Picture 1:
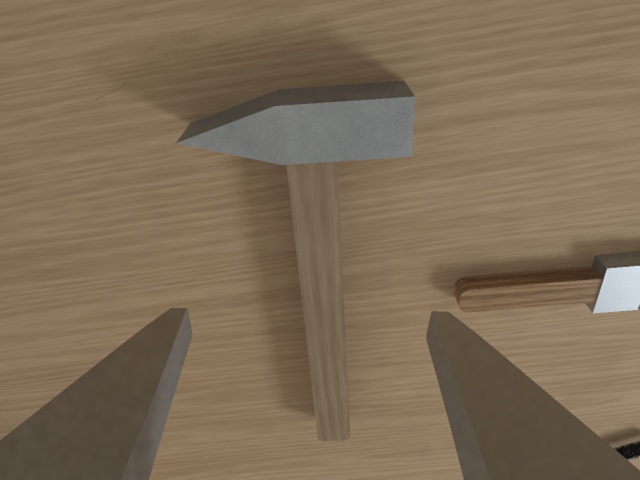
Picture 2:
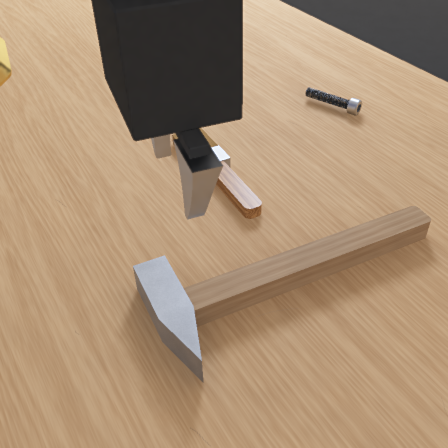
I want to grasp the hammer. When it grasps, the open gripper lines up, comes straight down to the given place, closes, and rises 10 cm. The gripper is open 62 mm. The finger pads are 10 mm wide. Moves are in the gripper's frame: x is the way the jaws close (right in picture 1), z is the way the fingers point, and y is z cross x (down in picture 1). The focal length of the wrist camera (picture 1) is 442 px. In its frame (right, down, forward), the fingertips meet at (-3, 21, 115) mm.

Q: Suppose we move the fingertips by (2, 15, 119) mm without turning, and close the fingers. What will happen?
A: It's held firmly, and lifts cleanly.

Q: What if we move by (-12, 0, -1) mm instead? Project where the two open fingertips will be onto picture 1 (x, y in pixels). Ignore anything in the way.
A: (143, 323) and (385, 326)

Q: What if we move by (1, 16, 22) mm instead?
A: (217, 307) and (410, 309)

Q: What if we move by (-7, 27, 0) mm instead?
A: (177, 388) and (389, 390)

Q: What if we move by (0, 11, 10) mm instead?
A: (203, 325) and (415, 327)
